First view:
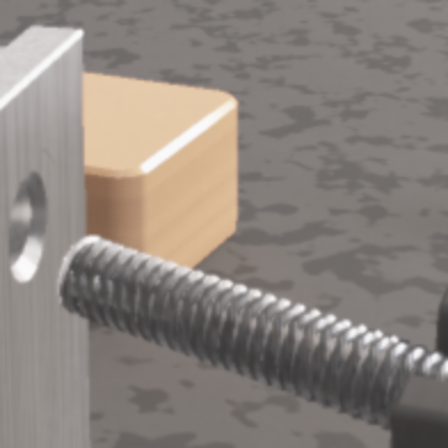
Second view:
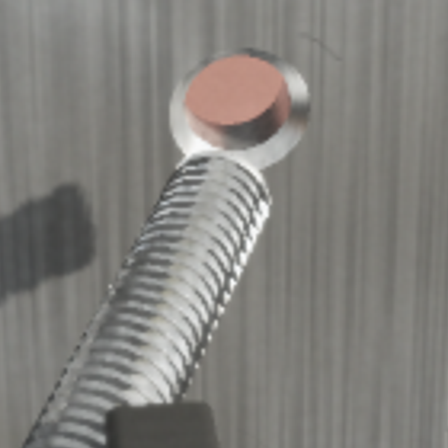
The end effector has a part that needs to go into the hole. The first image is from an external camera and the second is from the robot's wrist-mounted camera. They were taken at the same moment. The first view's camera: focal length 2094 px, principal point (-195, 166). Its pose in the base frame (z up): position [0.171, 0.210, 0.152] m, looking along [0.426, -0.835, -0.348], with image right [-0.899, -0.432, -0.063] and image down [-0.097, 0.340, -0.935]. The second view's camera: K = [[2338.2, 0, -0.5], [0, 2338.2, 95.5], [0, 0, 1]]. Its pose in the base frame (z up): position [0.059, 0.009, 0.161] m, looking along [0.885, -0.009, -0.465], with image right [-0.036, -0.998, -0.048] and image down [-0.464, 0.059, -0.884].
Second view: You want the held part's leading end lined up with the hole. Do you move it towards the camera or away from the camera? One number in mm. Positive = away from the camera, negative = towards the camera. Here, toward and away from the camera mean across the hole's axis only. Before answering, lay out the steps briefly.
The second view: leading end at (220, 192), hole at (239, 111)
The first view: leading end at (81, 274), hole at (28, 226)
Let g be the gap along the axis, d the offset away from the second view's camera, and s the offset to the right in the second view
s ≈ -3.6 mm
In the second view it looks 6.9 mm out along the axis: 0.49 g + 0.87 d + 0.01 s = 6.9
In the first view it looks 7.1 mm out along the axis: 0.95 g + 0.19 d + 0.26 s = 7.1
Solving: g = 7.7 mm, d = 3.6 mm
Answer: -3.6

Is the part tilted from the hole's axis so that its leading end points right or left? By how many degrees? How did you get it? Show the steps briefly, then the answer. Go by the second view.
Leading end at (220, 192)
30 mm back along its center line: (129, 373)
If it were straight, that would be at (264, 373)
The difference has a component of 131.1 px left
At about 12.03 px/mm, that's 131.1 / 12.03 = 10.9 mm
Its tail end leans asin(10.9 / 30) = 21° that way, so its leading end points right
Answer: 21° right
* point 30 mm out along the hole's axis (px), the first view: (269, 254)
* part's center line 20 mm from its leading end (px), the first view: (216, 321)
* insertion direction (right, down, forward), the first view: [-0.90, -0.10, 0.43]
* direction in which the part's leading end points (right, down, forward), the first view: [-0.68, -0.23, 0.70]
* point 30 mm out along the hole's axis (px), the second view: (284, 277)
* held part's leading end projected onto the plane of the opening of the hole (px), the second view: (211, 152)
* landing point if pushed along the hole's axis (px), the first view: (21, 266)
